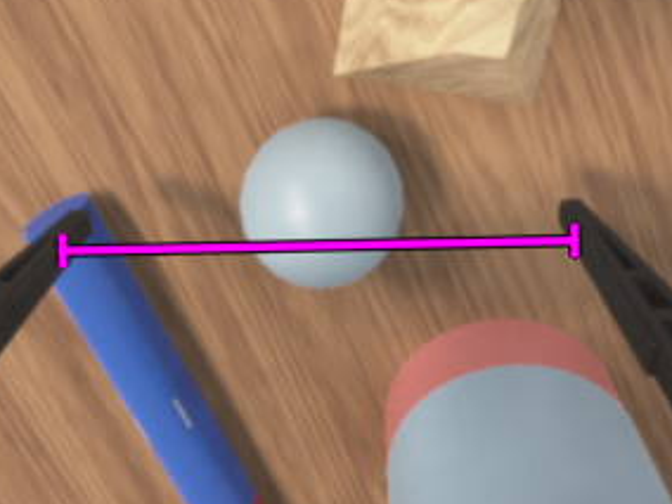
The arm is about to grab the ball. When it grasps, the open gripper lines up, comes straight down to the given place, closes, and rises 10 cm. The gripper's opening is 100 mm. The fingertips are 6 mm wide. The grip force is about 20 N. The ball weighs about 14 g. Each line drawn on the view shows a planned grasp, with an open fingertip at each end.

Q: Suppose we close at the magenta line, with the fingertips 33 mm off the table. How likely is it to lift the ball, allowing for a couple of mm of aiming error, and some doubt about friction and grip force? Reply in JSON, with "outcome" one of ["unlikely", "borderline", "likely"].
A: {"outcome": "unlikely"}
